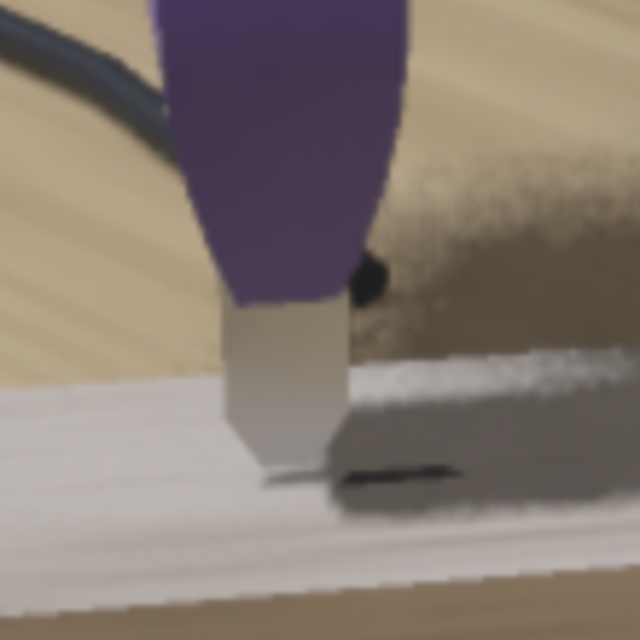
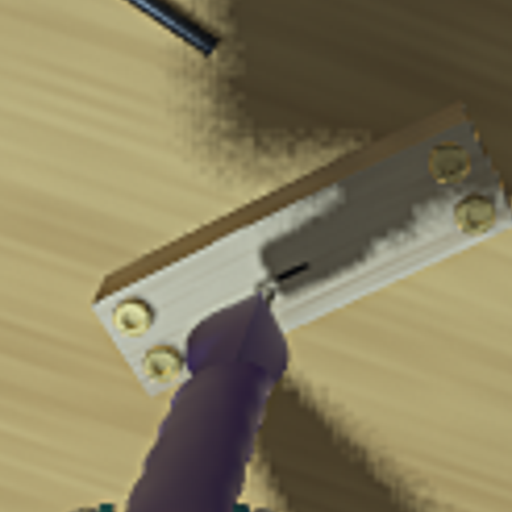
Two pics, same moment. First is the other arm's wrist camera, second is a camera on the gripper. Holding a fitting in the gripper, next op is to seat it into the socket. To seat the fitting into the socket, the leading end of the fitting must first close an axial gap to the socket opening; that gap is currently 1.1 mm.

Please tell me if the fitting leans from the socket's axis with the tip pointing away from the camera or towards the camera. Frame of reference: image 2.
away

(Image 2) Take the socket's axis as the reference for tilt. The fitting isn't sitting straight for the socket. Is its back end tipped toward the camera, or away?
Toward

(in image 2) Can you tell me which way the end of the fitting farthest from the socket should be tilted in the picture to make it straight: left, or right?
Right

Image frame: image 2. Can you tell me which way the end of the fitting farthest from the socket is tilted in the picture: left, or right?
Left

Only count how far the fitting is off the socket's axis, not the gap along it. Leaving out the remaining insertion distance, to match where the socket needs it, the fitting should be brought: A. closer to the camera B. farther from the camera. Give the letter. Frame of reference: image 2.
A

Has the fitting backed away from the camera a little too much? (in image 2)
Yes
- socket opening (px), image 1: (400, 475)
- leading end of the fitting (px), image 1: (288, 463)
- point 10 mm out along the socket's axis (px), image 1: (405, 307)
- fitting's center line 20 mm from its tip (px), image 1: (276, 99)
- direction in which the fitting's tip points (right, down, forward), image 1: [0.00, 0.84, 0.54]
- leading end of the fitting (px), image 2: (261, 288)
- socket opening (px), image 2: (292, 272)
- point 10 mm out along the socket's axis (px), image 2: (289, 295)
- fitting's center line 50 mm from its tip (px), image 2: (211, 421)
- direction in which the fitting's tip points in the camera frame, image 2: [0.07, -0.44, 0.89]
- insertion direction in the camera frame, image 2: [0.02, -0.48, 0.88]
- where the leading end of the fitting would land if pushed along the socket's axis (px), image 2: (261, 285)
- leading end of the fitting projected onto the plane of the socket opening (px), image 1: (288, 481)
